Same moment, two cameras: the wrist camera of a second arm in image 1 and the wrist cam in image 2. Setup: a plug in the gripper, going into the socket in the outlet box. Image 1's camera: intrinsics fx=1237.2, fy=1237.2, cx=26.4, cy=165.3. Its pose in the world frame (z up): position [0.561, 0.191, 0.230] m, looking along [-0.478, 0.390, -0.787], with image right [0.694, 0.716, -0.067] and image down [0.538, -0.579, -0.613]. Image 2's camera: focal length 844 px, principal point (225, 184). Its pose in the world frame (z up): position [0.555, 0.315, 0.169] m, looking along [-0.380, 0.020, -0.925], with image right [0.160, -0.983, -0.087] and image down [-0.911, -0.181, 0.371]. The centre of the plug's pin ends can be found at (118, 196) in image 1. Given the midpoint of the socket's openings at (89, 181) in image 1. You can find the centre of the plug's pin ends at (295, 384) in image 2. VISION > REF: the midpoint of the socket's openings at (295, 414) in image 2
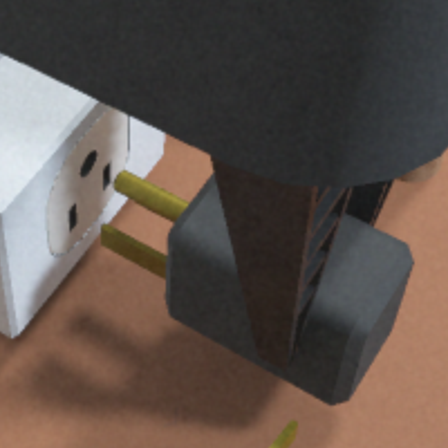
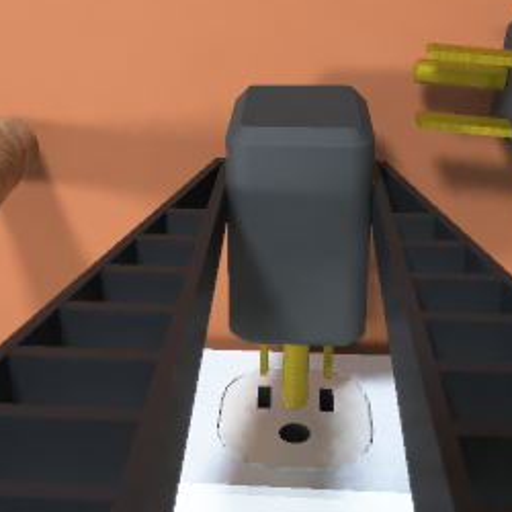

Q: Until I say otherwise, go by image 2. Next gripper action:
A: It's lined up and straight, so push it straight in.
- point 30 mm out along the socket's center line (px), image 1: (217, 248)
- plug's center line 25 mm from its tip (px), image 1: (227, 253)
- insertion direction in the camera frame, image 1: [-0.81, -0.43, 0.40]
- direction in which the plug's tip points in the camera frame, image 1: [-0.81, -0.43, 0.40]
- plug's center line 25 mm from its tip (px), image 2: (297, 270)
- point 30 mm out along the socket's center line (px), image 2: (297, 280)
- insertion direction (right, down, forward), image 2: [0.02, 0.93, 0.37]
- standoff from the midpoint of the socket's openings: 7 mm
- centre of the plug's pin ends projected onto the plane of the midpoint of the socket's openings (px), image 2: (295, 413)
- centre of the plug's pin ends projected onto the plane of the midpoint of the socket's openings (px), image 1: (89, 181)
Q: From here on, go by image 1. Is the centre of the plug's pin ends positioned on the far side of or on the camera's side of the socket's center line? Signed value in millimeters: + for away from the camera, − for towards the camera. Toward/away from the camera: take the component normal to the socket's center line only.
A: 0
